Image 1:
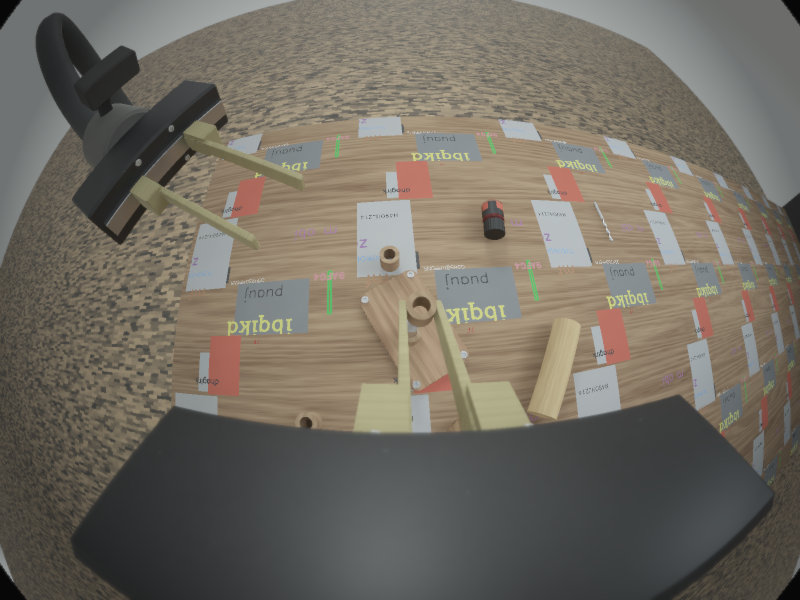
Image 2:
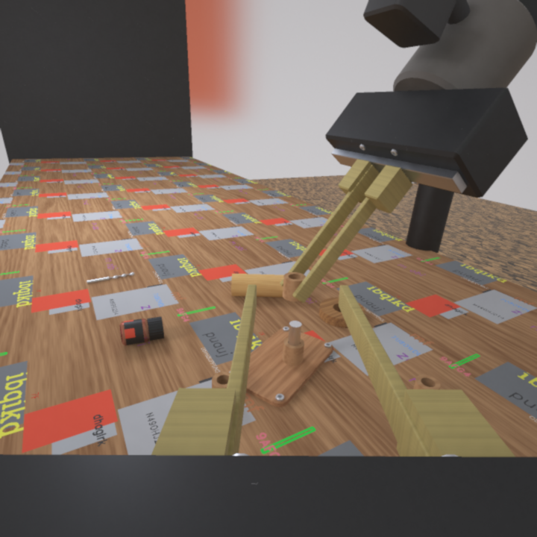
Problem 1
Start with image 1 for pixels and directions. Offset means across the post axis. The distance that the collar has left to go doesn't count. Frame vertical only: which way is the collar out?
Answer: Toward the top
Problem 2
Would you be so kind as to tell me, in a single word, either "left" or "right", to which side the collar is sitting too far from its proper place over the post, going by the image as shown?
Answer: right
